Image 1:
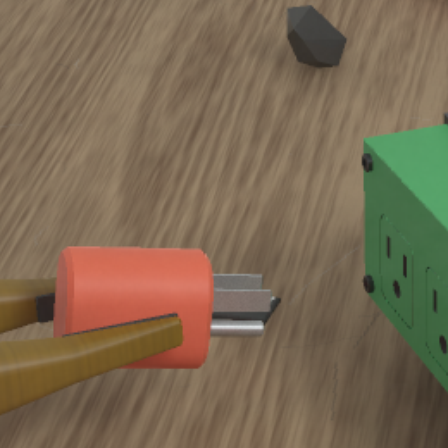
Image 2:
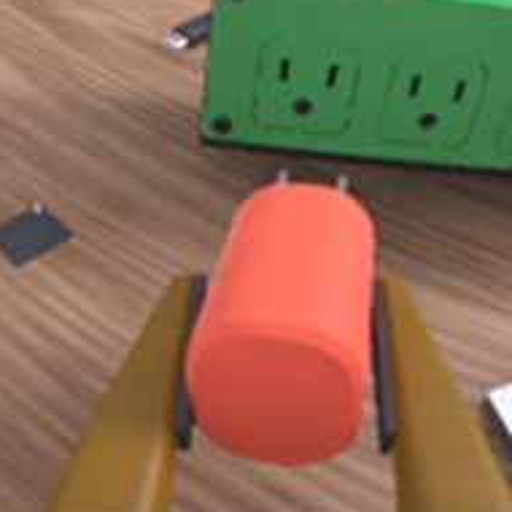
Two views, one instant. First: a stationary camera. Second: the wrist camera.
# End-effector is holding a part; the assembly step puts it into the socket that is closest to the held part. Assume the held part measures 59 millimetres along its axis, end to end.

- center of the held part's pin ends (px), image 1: x=264, y=309
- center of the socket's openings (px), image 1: x=396, y=271
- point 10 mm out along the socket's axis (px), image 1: x=365, y=277
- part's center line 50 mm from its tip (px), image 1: x=91, y=307
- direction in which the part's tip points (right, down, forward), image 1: [0.95, 0.03, 0.32]
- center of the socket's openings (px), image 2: x=305, y=89
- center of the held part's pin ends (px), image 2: x=311, y=205
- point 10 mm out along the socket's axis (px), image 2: x=305, y=110
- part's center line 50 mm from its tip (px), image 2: x=280, y=368
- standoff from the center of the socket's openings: 42 mm
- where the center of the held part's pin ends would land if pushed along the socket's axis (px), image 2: x=309, y=98
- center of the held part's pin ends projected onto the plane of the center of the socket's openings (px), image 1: x=398, y=282

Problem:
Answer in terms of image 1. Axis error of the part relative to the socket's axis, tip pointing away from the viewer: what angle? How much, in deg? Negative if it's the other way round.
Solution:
-2

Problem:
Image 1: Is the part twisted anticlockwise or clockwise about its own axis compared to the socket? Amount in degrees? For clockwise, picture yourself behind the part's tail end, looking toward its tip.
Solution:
anticlockwise, 7 degrees

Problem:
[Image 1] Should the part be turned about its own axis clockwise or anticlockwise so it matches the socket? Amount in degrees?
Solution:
clockwise, 7 degrees

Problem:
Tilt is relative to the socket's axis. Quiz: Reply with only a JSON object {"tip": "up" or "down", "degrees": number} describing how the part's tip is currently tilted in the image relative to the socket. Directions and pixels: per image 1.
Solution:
{"tip": "down", "degrees": 12}
